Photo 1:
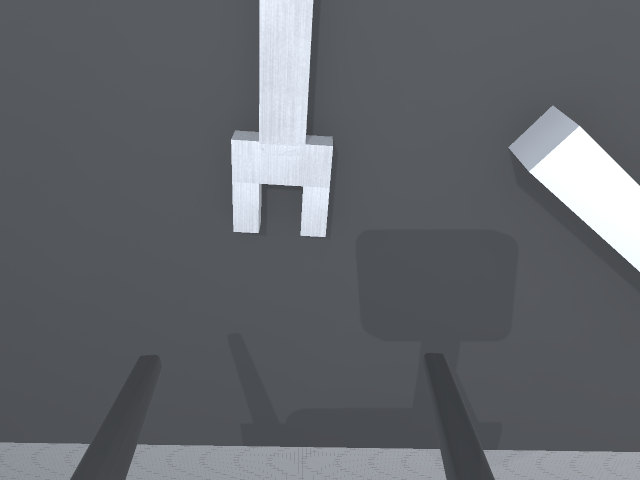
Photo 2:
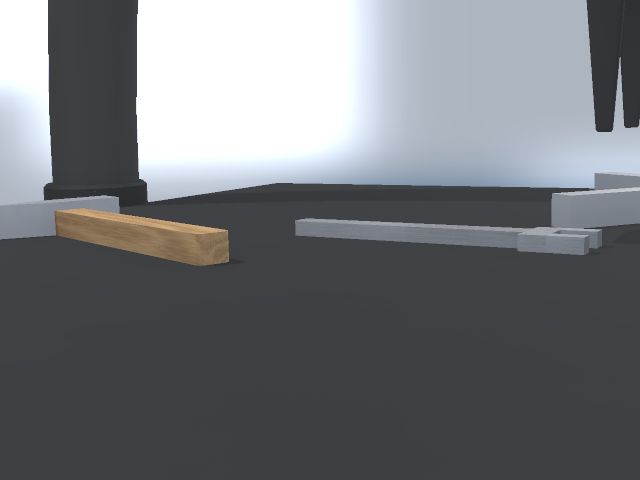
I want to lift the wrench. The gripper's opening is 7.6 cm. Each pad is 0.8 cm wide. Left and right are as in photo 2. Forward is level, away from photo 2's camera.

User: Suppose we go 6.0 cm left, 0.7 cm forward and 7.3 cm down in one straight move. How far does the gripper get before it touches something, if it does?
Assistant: About 8.3 cm
